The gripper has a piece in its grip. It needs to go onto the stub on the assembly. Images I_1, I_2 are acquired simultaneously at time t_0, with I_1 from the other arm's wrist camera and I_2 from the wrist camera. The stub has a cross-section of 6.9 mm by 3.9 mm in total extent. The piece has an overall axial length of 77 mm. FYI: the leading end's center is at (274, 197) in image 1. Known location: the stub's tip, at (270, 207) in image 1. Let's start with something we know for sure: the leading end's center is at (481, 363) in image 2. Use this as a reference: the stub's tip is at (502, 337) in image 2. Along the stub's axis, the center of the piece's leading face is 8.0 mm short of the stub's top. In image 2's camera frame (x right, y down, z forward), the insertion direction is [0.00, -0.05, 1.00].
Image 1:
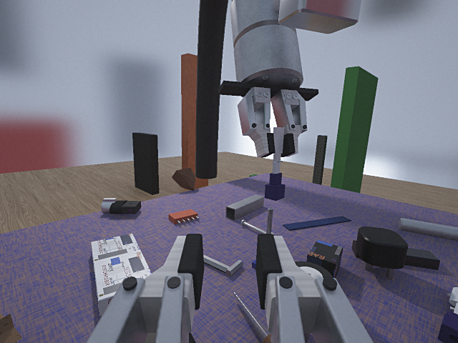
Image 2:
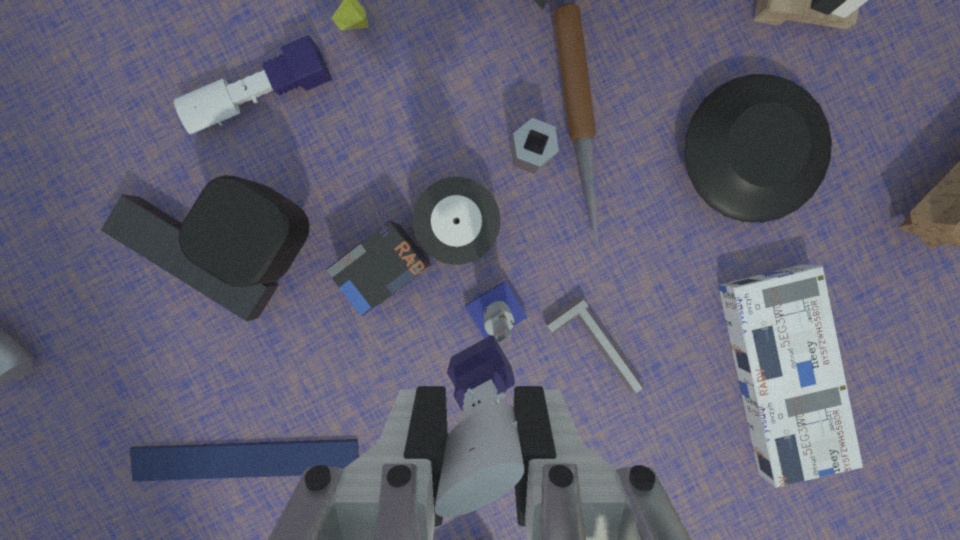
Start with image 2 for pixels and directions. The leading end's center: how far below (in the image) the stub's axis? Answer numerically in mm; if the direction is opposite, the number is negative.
+7.9
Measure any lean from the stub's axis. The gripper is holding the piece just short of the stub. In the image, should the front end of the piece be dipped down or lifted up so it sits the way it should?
down
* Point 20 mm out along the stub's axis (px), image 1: (272, 190)
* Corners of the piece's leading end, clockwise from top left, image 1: (264, 198), (272, 195), (284, 197), (276, 201)
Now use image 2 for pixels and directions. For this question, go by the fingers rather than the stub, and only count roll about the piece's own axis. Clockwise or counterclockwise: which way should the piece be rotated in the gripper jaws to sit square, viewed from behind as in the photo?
Clockwise
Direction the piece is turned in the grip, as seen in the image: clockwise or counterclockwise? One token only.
counterclockwise
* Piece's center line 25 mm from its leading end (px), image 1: (275, 175)
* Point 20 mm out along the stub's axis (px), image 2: (506, 349)
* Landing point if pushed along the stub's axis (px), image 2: (481, 357)
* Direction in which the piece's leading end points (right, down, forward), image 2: [0.01, -0.10, 1.00]
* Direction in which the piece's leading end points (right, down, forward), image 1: [-0.03, 0.99, 0.17]
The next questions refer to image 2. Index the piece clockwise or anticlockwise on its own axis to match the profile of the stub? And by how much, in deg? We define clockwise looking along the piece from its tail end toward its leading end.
2° anticlockwise
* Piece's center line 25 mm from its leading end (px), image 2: (480, 388)
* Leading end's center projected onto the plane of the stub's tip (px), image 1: (273, 204)
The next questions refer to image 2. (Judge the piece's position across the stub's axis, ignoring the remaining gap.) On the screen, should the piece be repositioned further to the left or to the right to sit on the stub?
It should be repositioned further to the right.
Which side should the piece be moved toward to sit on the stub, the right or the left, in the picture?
right
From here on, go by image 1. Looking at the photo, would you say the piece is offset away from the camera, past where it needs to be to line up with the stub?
Yes
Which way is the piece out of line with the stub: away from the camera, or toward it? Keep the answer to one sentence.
It is out of line away from the camera.
